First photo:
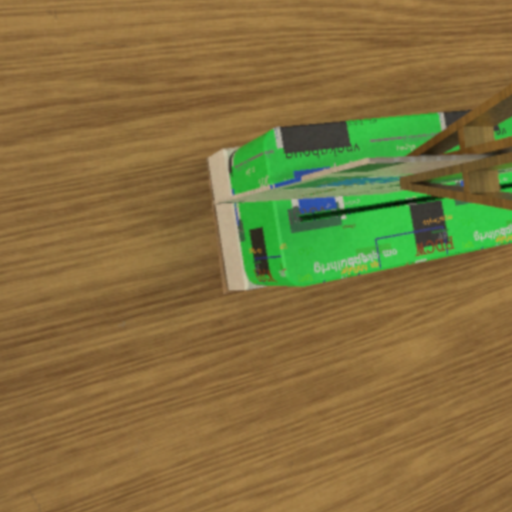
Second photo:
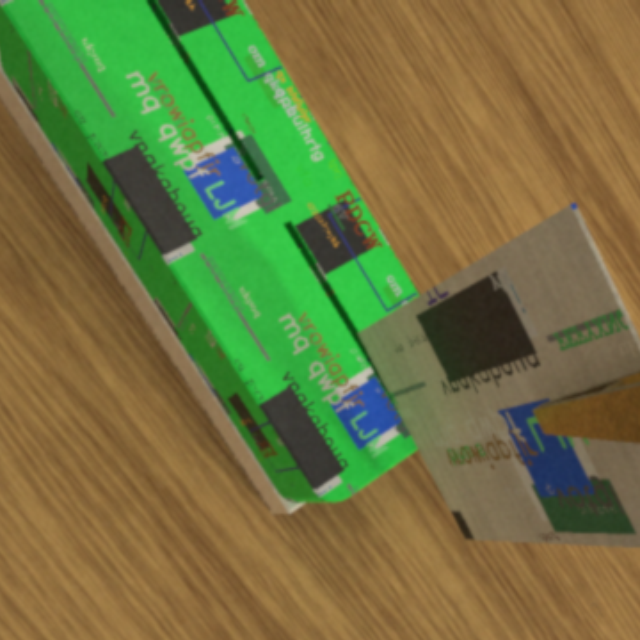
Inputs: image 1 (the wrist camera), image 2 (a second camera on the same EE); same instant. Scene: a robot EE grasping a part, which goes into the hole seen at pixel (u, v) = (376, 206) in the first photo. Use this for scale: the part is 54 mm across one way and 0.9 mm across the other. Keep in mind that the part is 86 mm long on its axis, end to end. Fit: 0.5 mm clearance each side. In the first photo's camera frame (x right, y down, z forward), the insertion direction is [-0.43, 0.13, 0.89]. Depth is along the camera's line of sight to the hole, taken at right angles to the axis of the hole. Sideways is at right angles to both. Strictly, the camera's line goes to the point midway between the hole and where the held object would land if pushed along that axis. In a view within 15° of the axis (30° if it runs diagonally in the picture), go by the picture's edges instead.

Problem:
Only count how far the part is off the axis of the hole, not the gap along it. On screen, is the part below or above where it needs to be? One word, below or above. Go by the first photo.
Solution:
above
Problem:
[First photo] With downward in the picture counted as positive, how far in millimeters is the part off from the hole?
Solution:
-7.9 mm
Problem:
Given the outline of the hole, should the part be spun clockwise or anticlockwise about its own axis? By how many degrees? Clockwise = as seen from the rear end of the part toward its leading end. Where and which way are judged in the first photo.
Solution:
4° anticlockwise
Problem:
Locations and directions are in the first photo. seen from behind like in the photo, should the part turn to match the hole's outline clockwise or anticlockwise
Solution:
anticlockwise
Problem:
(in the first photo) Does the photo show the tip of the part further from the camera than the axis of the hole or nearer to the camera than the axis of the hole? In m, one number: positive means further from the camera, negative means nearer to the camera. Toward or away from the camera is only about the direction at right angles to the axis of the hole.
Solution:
-0.0297
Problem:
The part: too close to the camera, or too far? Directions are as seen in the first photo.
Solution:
Too close
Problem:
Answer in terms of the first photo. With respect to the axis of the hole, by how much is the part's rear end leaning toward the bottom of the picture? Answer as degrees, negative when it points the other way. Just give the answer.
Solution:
2
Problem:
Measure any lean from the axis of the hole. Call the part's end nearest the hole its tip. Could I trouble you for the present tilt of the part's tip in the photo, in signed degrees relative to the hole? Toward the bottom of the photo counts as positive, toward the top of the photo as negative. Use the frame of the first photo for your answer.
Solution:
-2°
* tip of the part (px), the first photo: (304,197)
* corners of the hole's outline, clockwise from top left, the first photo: (300,215), (443,193), (444,198), (301,221)
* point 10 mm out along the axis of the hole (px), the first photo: (392,203)
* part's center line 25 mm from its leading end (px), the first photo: (343,188)
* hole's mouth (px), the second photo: (348,322)
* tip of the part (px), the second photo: (413,437)
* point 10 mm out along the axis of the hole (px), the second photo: (361,313)
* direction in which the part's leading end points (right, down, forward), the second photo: [-0.43, 0.10, 0.90]
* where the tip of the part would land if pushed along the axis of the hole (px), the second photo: (395,440)
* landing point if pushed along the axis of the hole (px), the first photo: (288,201)
